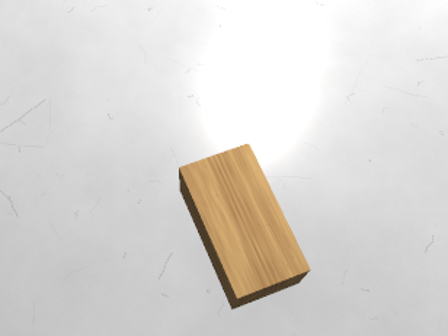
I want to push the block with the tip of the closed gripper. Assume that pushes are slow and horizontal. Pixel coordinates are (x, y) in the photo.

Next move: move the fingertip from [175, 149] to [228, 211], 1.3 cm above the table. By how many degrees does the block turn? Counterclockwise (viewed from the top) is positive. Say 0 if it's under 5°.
0
